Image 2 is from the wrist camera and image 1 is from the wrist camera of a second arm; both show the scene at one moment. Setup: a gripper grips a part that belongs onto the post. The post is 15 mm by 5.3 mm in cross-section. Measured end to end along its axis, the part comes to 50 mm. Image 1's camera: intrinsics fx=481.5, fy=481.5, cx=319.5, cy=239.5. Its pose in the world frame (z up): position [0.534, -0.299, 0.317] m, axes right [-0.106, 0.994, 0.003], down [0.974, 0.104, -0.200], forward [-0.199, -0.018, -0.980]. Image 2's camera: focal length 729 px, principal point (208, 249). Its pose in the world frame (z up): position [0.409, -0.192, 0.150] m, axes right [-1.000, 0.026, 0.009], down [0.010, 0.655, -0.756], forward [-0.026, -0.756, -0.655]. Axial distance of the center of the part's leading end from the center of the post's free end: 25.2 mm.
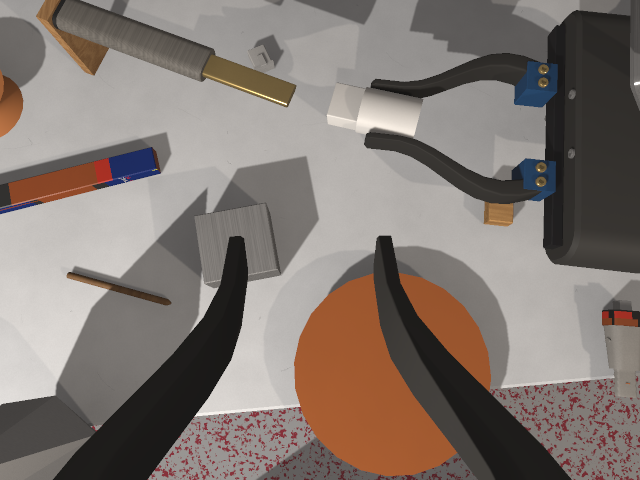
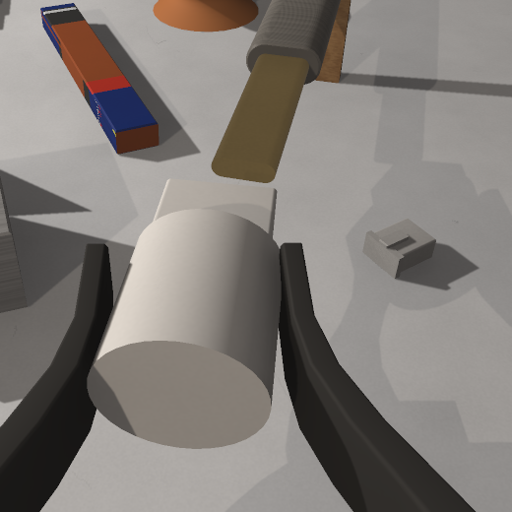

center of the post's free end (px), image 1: (291, 96)
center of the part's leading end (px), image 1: (331, 103)
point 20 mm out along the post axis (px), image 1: (322, 107)
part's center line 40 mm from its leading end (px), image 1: (400, 118)
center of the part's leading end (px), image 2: (220, 207)
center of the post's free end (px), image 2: (243, 170)
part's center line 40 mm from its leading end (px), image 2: (188, 350)
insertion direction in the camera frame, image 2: [0.24, -0.63, 0.73]
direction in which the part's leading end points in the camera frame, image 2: [0.14, -0.59, 0.80]
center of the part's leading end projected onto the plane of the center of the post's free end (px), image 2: (247, 140)
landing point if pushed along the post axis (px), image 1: (291, 88)
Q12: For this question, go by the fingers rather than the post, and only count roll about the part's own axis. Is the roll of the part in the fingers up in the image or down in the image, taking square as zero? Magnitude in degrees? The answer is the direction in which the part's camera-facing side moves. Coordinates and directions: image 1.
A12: up, 1 degree
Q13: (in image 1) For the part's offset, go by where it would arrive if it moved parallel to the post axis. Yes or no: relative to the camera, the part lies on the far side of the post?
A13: No
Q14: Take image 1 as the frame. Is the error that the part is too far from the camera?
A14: No
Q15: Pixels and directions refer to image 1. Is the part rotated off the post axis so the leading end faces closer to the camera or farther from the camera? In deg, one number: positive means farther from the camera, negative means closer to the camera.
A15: 1
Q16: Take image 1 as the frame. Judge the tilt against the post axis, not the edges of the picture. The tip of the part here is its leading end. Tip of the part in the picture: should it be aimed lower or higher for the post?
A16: higher
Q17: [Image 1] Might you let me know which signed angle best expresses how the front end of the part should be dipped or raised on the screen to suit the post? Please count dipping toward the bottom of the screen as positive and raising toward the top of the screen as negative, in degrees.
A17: -7°
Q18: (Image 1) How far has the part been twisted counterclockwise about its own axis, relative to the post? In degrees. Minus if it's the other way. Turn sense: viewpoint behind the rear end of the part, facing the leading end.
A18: 0
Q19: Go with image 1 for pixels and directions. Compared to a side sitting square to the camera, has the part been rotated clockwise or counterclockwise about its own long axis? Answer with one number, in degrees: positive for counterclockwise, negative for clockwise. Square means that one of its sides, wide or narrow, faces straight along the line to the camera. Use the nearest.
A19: -27
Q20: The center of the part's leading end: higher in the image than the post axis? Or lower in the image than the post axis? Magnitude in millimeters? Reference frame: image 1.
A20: higher, 4.1 mm
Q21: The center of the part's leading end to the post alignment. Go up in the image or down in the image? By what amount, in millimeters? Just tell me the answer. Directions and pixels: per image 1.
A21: down, 4.1 mm
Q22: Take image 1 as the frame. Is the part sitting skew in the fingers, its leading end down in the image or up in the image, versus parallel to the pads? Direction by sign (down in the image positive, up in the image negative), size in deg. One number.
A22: -9
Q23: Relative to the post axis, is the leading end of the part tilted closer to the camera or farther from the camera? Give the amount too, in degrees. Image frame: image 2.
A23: farther, 6 degrees
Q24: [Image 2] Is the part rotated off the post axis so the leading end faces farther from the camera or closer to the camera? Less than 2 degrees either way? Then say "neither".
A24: farther
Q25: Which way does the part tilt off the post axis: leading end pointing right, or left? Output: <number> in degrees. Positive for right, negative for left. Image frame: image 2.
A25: -5
